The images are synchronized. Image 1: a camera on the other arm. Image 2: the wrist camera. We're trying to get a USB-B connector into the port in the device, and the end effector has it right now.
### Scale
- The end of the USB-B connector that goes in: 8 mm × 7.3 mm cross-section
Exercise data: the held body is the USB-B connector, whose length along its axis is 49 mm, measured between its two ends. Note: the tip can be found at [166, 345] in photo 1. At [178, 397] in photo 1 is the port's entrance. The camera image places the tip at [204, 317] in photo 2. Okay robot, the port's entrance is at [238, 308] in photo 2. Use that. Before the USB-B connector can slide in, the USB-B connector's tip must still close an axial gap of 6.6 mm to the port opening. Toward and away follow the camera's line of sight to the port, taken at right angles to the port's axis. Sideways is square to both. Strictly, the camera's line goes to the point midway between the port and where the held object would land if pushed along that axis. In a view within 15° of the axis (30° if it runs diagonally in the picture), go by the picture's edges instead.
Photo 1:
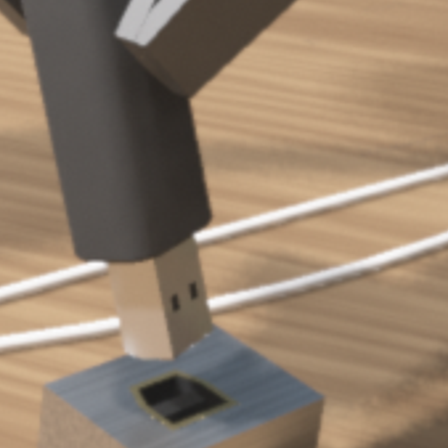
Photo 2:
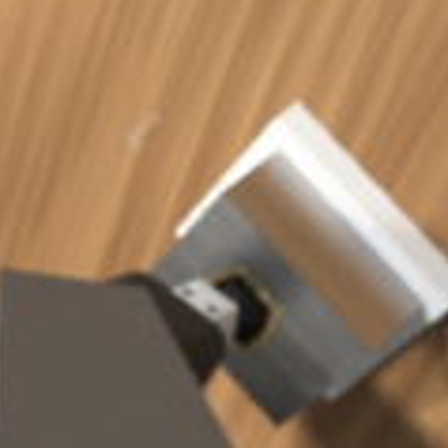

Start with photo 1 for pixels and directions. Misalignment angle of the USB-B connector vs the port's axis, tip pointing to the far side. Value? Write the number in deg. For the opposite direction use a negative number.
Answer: -10

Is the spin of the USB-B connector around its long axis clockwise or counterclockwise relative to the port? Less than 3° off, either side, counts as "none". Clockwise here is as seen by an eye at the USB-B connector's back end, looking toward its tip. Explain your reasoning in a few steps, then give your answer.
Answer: Across its tip, its midline runs from [139, 344] to [194, 346]
Matched to the port, that would run from [145, 340] to [188, 350]
So it's rolled about 15° counterclockwise
Final answer: counterclockwise

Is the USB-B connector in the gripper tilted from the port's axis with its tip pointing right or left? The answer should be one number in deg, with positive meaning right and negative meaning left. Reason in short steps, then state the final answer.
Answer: Tip at [166, 345]
30 mm back along its center line: [113, 79]
If it were straight, that would be at [197, 92]
The difference has a component of 87.1 px left
At about 9.61 px/mm, that's 87.1 / 9.61 = 9.1 mm
Its back end leans asin(9.1 / 30) = 18° that way, so its tip points right
Final answer: 18
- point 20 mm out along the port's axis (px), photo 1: [199, 236]
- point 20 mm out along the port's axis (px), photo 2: [144, 389]
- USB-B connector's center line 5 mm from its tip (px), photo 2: [186, 326]
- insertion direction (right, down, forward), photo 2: [0.63, -0.53, 0.56]
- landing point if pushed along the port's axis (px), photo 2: [233, 292]
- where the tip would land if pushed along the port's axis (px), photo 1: [160, 397]
